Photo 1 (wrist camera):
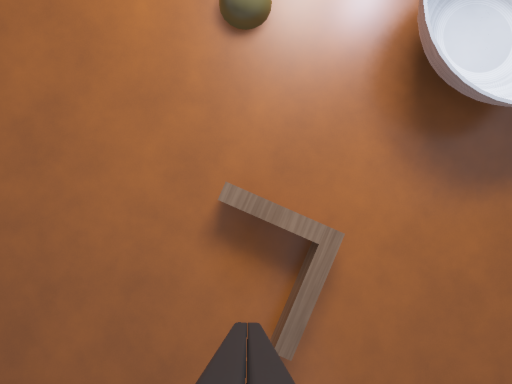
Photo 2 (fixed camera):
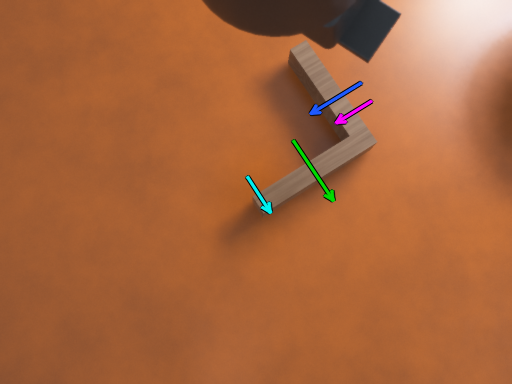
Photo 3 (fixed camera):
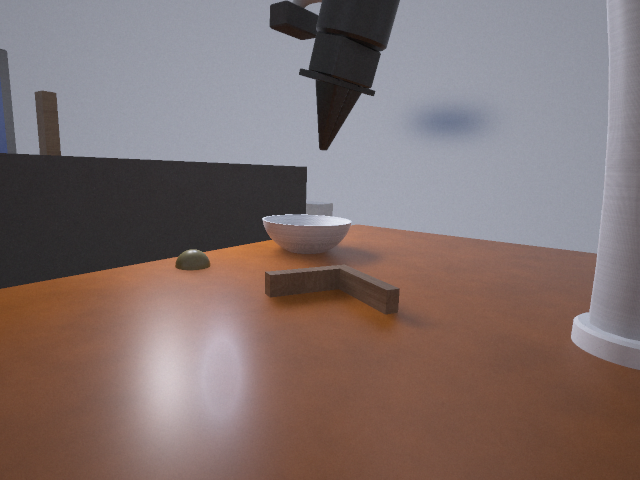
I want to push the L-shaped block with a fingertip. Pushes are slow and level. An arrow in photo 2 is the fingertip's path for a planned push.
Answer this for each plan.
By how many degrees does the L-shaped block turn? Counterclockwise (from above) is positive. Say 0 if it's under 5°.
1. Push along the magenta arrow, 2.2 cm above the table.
0
